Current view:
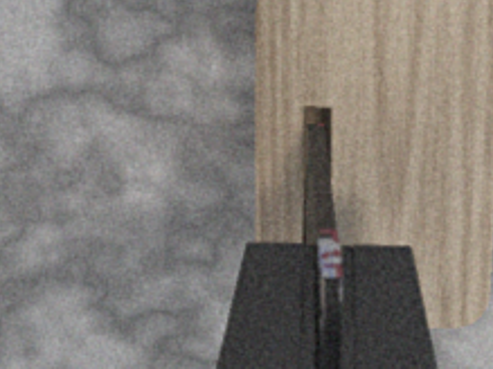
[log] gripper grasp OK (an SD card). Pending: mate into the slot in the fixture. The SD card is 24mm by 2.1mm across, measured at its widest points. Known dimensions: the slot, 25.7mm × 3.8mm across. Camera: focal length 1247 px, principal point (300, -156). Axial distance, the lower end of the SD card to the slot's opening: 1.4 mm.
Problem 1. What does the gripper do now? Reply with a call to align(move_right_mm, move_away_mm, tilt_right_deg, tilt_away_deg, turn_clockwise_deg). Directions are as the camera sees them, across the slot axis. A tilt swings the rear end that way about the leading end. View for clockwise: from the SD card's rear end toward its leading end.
align(0.2, -0.7, -4, -1, 0)
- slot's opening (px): (316, 196)
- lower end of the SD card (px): (314, 206)
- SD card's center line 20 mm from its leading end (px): (323, 303)
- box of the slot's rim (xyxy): [301, 106, 332, 282]
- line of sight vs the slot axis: 31°
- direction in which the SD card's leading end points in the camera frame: [-0.04, -0.27, 0.96]
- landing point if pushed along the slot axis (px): (314, 201)
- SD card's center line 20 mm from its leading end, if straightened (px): (311, 301)
